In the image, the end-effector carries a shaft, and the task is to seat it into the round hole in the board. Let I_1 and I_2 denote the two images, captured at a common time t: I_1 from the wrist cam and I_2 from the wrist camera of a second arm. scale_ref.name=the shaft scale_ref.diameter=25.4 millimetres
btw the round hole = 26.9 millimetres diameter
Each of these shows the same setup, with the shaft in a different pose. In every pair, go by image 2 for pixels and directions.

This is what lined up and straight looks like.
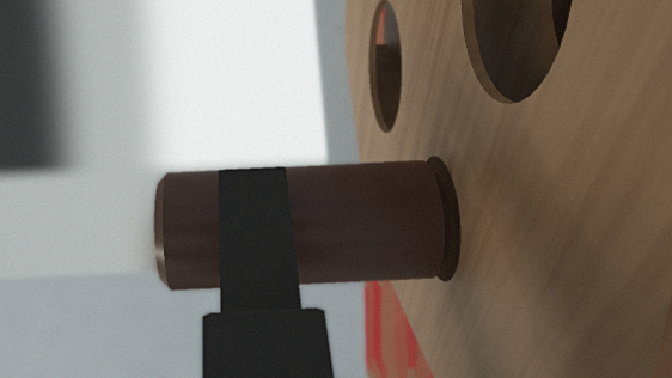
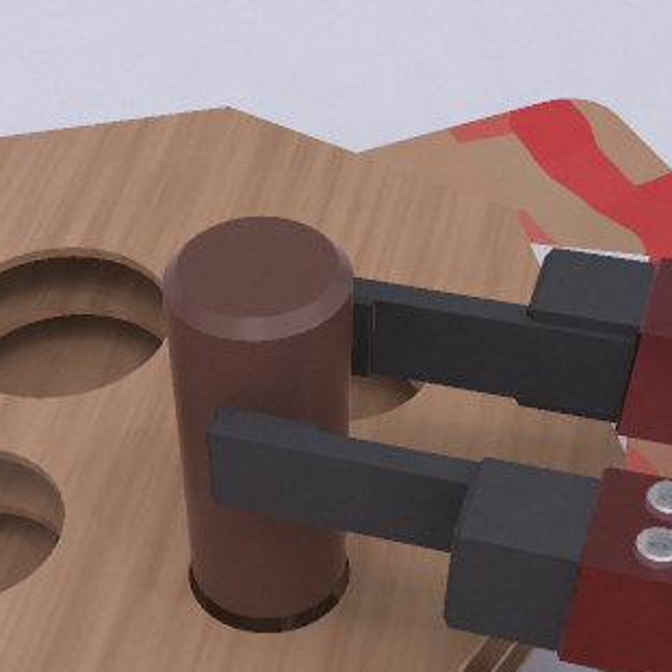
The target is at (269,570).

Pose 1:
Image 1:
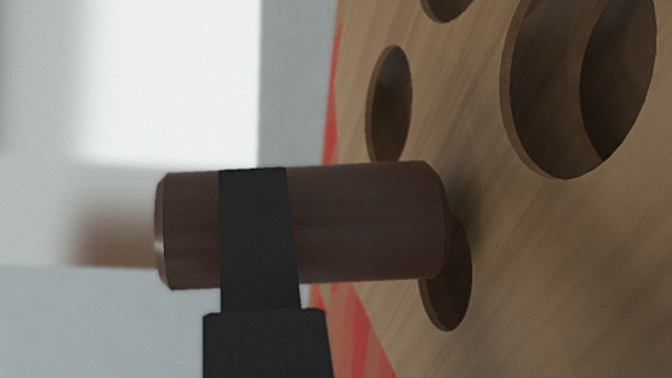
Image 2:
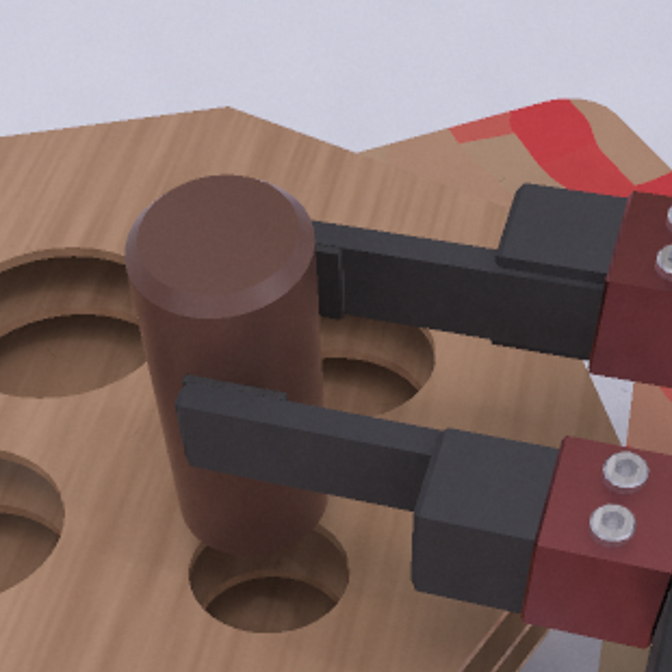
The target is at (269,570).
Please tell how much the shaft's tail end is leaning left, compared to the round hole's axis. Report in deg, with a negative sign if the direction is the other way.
+3
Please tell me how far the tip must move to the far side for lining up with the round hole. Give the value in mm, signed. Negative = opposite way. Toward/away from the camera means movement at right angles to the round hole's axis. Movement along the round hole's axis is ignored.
-12.1

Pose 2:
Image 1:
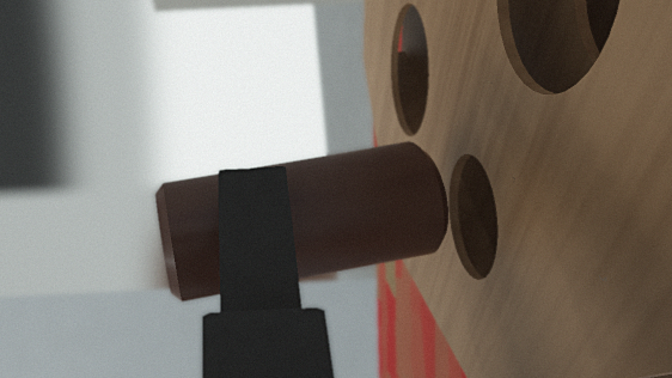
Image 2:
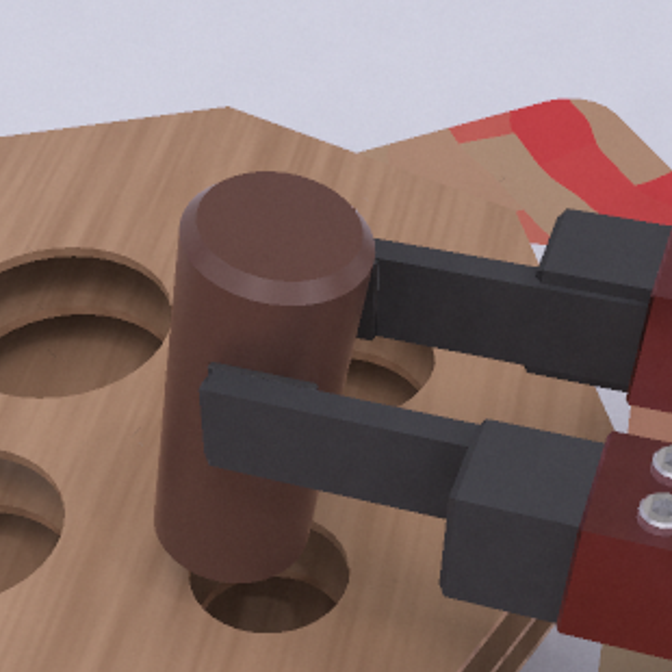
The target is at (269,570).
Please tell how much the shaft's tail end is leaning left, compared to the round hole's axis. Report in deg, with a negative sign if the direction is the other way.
-9
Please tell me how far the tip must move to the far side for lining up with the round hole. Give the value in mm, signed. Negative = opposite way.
-2.0

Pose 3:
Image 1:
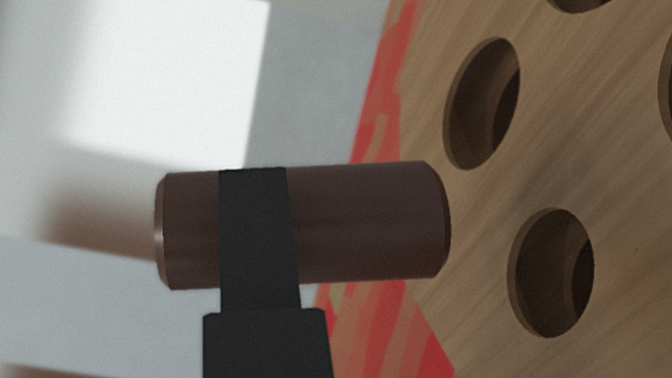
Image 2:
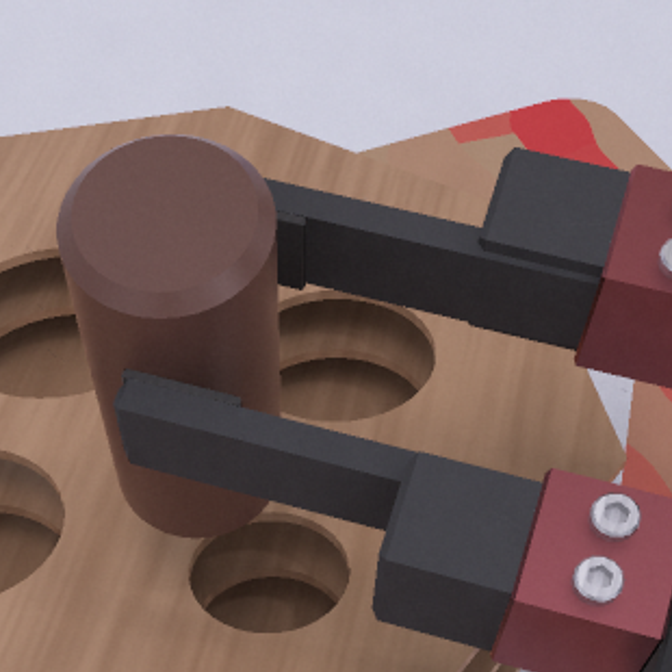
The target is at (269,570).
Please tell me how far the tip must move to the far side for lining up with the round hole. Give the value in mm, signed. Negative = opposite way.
-1.6

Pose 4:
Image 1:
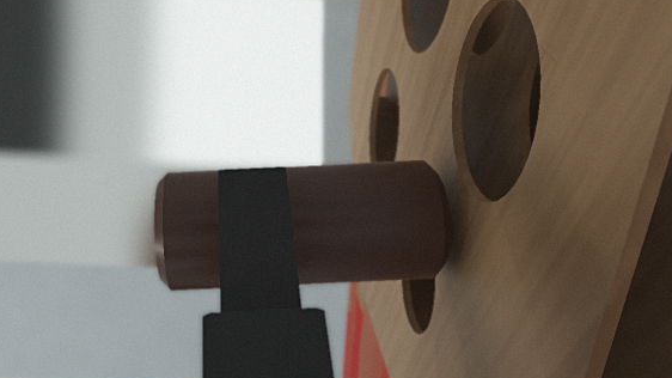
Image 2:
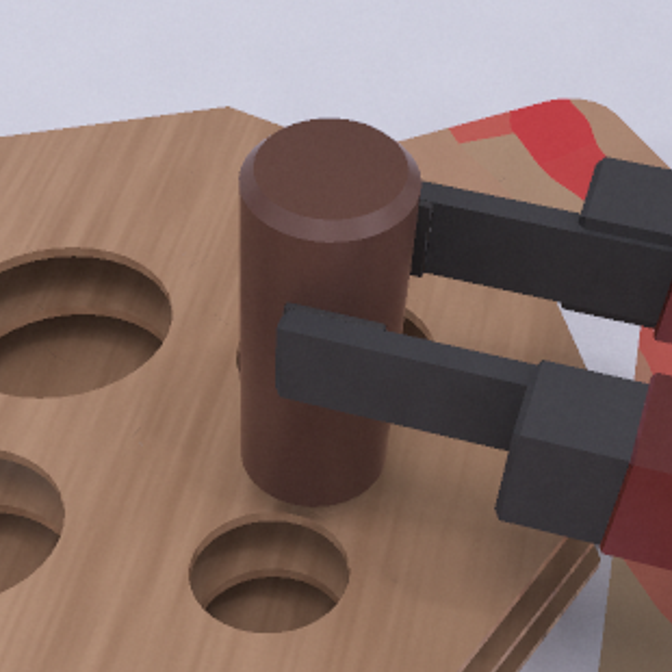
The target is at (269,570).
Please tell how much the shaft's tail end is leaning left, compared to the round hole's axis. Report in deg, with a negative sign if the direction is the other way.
-2
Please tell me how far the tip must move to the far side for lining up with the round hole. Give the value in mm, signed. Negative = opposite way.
-23.6

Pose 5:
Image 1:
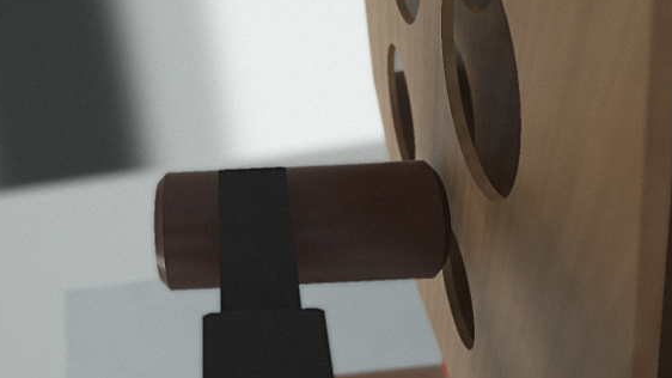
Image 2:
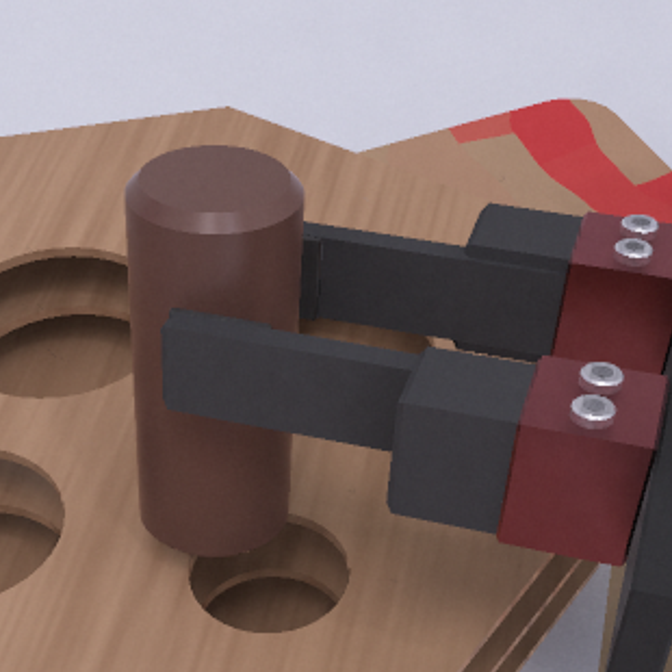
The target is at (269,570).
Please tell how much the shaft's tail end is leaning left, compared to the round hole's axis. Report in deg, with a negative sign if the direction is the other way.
-4
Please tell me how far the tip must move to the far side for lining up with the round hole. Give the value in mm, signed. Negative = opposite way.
-11.0
